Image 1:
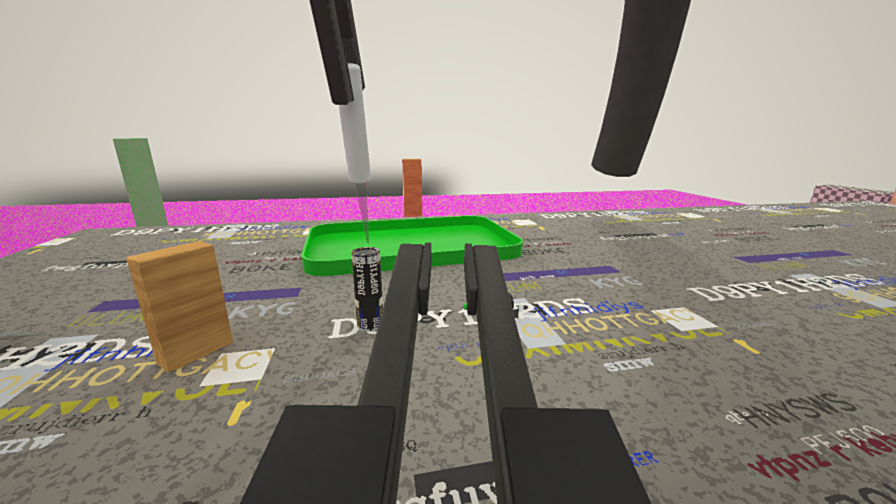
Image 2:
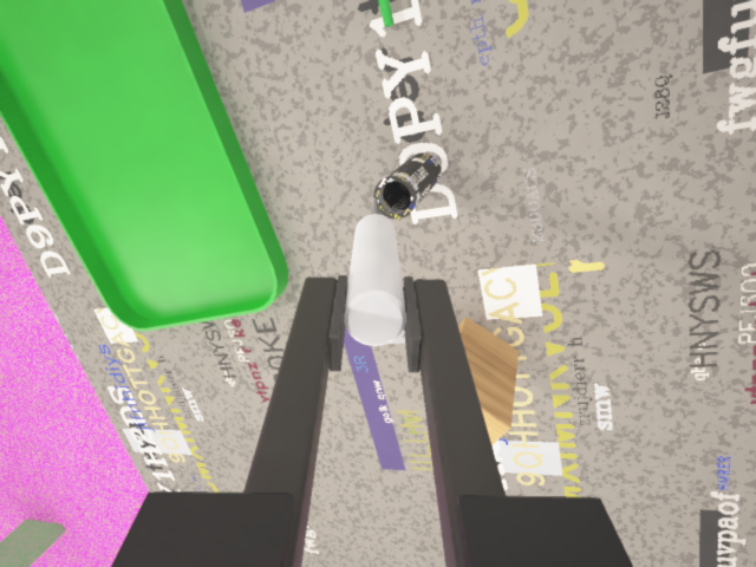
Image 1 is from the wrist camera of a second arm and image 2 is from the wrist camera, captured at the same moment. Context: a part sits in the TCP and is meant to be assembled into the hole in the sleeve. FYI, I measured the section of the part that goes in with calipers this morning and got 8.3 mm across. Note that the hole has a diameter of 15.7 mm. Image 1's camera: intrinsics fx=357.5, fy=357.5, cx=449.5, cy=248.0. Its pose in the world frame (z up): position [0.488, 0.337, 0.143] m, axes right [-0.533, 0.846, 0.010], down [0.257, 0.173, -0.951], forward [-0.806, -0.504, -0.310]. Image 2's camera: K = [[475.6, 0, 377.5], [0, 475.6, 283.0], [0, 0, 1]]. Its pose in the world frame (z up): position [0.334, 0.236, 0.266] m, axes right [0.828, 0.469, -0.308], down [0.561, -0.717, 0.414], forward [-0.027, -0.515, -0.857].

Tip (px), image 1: [367, 242]
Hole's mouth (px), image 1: [365, 251]
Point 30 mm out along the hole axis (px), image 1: [363, 210]
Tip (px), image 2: [375, 199]
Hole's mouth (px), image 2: [394, 197]
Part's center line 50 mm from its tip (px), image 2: [375, 231]
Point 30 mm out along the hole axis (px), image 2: [373, 217]
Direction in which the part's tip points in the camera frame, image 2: [-0.01, -0.40, 0.92]
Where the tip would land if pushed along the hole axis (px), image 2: [377, 197]
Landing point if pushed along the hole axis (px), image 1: [368, 247]

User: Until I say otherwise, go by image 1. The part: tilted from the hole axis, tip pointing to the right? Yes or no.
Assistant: Yes

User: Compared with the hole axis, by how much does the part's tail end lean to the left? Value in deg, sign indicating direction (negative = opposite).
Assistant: 3

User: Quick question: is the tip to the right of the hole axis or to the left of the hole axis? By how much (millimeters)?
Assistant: Right, 2.0 mm

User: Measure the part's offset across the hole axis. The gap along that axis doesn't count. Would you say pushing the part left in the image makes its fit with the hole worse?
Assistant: No

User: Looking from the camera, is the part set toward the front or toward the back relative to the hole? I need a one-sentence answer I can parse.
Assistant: It is set toward the back.

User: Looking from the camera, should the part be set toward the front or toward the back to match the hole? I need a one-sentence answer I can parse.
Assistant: It should be set toward the front.

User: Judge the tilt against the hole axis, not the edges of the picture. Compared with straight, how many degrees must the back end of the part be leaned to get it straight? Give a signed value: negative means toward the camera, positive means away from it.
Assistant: +18°
